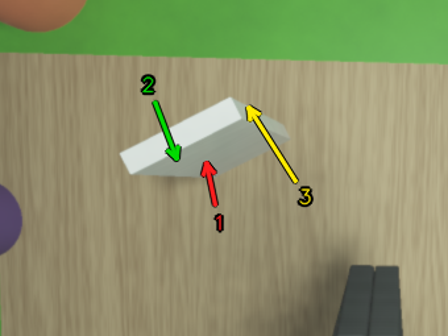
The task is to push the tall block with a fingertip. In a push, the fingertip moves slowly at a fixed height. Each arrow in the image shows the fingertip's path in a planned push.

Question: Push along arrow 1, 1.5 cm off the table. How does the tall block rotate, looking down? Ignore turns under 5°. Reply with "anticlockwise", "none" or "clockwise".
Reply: clockwise
